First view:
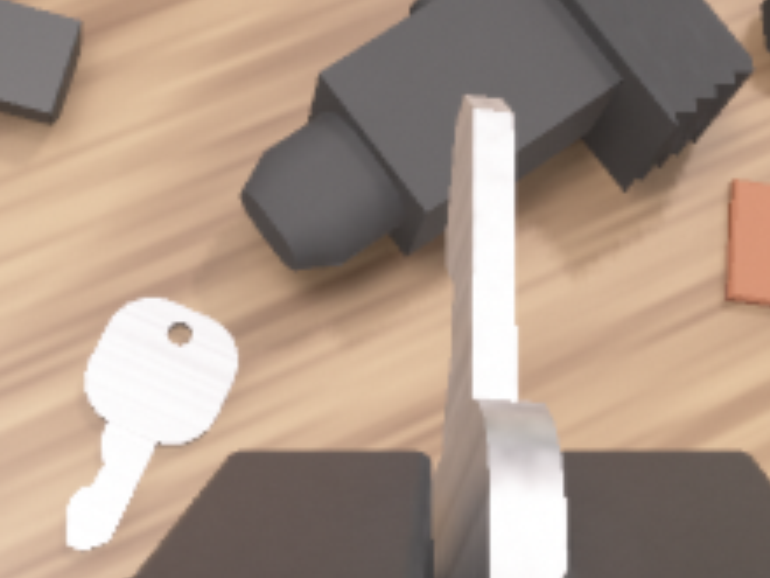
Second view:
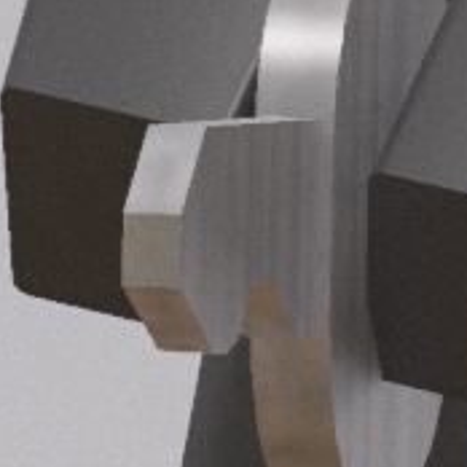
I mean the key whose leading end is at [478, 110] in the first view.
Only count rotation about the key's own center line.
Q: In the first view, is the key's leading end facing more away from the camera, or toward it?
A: Away

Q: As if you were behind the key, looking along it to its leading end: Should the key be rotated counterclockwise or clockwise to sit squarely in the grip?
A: Counterclockwise
